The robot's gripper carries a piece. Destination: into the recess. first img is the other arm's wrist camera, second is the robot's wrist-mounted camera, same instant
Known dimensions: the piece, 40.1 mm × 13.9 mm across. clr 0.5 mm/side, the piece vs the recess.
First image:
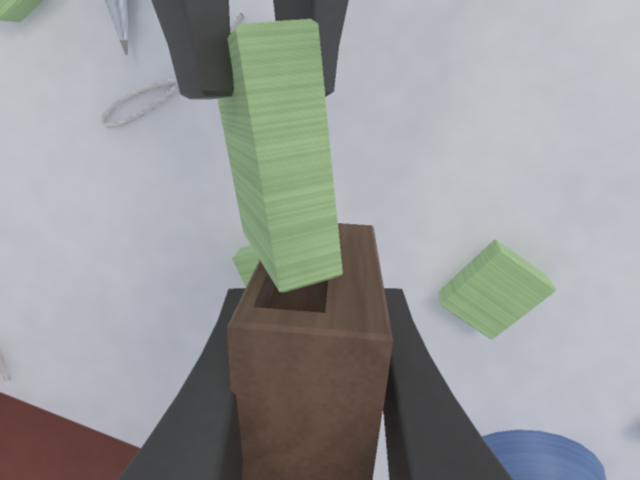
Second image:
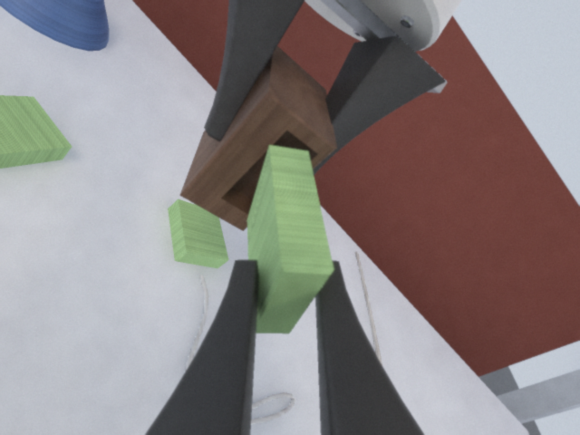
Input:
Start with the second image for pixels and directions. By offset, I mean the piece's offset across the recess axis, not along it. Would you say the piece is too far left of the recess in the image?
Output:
No
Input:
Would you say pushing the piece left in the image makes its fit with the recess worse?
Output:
No
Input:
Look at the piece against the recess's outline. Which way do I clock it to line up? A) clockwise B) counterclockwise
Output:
A
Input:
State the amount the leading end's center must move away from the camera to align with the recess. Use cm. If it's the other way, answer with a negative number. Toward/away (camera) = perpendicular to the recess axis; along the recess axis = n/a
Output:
-0.23
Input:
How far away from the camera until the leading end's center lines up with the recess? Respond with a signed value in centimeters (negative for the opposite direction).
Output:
-0.23
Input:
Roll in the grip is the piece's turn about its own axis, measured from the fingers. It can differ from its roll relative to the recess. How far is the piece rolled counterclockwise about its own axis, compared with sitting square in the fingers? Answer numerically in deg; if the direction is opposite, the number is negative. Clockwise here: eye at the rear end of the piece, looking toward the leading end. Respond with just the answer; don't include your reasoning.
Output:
-15
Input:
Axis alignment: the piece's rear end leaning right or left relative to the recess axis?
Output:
right
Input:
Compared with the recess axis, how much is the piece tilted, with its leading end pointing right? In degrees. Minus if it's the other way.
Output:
-6
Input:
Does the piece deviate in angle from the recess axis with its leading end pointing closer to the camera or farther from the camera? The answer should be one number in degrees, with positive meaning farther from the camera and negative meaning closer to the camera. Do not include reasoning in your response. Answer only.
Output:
-6
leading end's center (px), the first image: [285, 252]
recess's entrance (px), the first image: [300, 263]
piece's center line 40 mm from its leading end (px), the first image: [259, 85]
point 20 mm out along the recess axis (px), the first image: [302, 188]
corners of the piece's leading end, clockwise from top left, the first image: [247, 235], [286, 225], [337, 277], [283, 292]
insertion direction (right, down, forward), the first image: [-0.04, 0.92, 0.38]
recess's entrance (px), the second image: [266, 177]
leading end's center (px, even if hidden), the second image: [274, 187]
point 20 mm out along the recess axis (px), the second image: [263, 212]
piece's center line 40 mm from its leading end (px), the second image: [284, 279]
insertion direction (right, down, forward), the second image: [0.01, -0.67, 0.75]
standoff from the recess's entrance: 0.28 cm
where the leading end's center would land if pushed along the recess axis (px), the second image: [274, 182]
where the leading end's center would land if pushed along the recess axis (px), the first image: [285, 262]
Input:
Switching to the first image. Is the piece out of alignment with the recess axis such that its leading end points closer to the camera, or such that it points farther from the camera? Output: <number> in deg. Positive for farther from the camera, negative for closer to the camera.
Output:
-2
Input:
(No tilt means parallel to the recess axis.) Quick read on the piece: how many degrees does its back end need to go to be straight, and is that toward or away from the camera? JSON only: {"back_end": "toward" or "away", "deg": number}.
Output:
{"back_end": "toward", "deg": 2}
